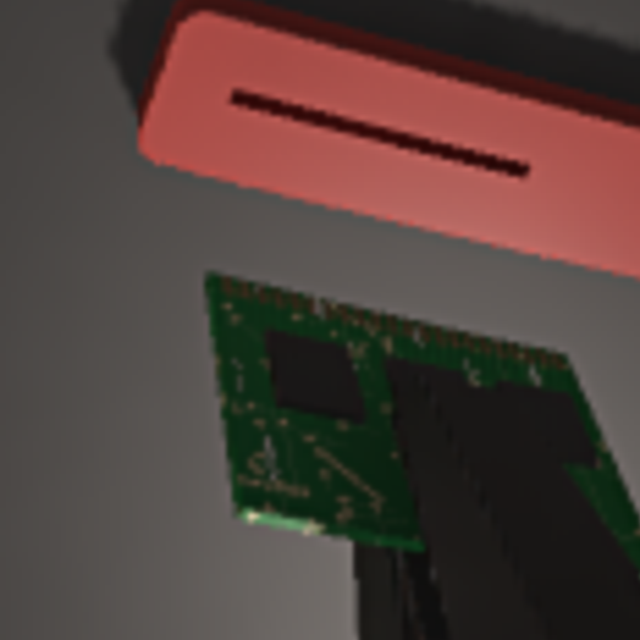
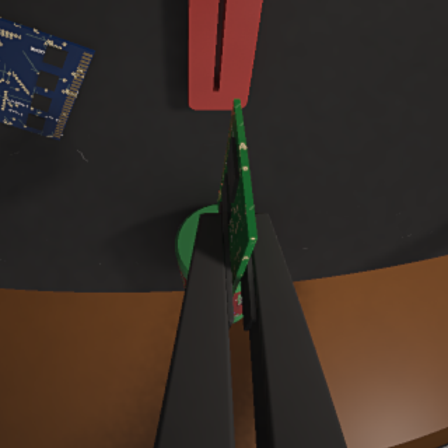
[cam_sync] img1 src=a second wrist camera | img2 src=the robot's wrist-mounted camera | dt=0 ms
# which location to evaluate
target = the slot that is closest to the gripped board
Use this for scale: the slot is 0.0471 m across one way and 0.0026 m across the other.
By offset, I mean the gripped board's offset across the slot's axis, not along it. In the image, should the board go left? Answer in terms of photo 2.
No

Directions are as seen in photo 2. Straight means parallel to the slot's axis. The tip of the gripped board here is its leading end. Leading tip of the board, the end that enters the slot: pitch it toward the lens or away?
Toward the lens

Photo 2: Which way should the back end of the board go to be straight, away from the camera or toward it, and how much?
Away from the camera, 2 degrees.

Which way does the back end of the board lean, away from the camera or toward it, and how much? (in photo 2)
Toward the camera, 2 degrees.

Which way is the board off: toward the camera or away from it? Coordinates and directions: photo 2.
Away from the camera, 7.1 mm.

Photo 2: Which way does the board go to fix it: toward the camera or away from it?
Toward the camera, 7.1 mm.

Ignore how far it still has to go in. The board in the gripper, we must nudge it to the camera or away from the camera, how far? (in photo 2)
To the camera, 7.1 mm.

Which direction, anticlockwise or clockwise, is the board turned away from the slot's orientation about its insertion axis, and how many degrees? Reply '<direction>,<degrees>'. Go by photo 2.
clockwise,2
